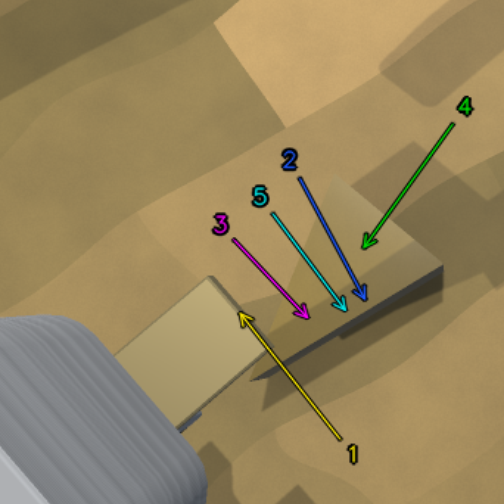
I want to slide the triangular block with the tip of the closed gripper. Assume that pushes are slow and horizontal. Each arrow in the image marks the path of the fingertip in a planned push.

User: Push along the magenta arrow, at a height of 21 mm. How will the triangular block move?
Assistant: It slides, and turns counterclockwise by about 30° (seen from above).
